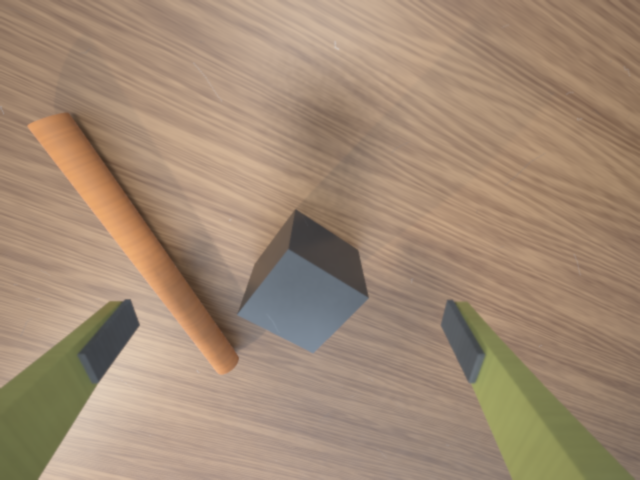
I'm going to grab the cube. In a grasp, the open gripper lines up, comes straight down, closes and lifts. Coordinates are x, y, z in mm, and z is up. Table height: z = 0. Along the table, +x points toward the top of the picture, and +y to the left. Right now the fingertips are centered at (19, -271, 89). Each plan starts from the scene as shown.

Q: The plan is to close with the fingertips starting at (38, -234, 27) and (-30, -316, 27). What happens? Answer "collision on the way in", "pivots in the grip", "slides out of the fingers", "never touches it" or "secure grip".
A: secure grip

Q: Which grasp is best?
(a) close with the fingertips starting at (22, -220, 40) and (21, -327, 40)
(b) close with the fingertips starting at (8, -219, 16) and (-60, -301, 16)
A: (b)

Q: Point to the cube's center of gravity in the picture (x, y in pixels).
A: (304, 278)
